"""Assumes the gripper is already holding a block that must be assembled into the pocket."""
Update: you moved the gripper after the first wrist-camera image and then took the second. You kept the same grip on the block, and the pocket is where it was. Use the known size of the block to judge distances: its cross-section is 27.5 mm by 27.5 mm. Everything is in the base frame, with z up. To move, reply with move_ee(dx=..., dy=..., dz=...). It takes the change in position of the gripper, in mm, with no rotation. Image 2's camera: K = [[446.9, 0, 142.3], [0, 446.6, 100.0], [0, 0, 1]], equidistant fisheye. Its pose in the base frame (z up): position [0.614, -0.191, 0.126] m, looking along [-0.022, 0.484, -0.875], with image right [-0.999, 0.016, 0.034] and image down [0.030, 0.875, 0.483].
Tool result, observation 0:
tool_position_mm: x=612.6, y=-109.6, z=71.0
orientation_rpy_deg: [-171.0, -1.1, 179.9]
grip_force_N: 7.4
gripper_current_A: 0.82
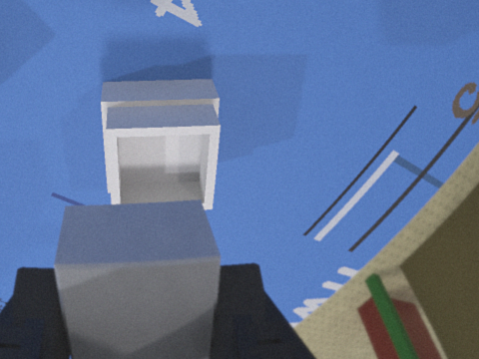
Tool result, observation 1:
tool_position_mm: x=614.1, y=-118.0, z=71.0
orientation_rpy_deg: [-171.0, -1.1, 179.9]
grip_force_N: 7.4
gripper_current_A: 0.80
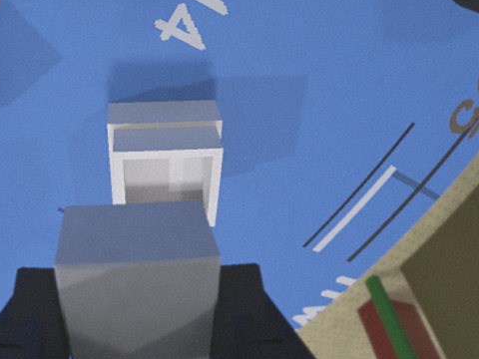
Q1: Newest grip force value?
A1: 7.4 N
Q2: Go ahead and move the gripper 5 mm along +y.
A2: move_ee(dx=0.0, dy=5.0, dz=0.0)
